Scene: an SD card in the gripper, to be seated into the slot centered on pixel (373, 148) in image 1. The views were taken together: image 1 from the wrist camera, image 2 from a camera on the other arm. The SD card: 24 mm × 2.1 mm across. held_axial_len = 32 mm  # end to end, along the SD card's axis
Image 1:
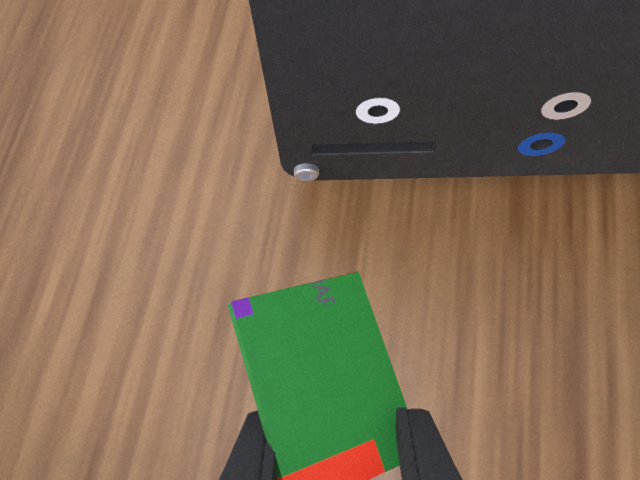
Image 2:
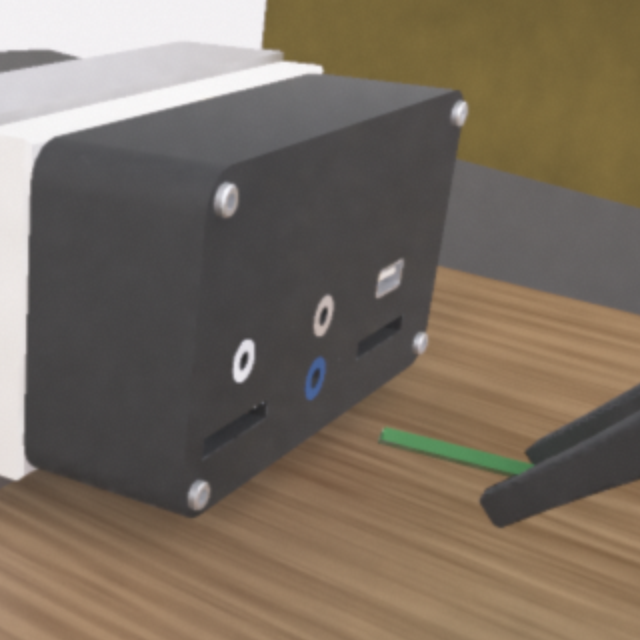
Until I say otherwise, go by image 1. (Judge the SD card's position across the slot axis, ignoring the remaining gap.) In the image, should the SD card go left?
No

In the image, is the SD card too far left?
Yes

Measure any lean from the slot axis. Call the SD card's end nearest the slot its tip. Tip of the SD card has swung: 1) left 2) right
1

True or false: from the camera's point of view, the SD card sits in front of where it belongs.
True

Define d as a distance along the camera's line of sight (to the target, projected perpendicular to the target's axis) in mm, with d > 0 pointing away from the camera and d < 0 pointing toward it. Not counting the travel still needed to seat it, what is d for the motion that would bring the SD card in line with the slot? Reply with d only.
13.1

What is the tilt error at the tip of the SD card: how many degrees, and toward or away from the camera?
7° toward the camera

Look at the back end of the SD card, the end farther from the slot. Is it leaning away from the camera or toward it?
Away

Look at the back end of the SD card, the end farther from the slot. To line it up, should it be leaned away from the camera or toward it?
Toward it
